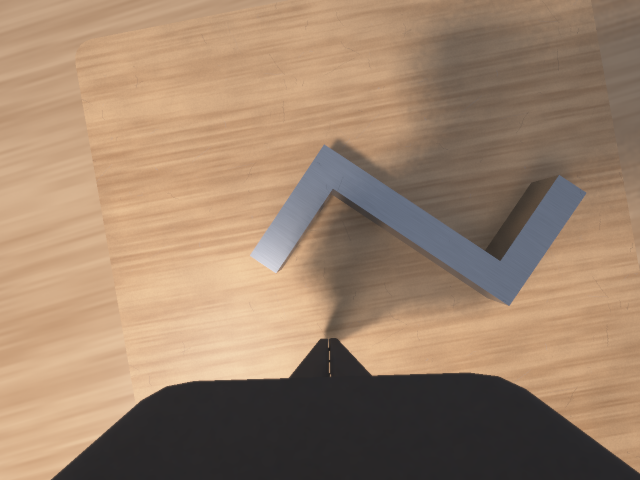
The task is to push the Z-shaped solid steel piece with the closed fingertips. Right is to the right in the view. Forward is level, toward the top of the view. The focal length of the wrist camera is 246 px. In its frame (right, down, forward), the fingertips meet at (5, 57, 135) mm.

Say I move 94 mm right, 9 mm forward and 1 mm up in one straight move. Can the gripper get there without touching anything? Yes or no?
Yes

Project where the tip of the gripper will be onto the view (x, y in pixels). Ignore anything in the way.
(502, 328)

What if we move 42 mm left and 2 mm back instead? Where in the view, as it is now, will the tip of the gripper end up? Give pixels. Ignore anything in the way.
(253, 347)
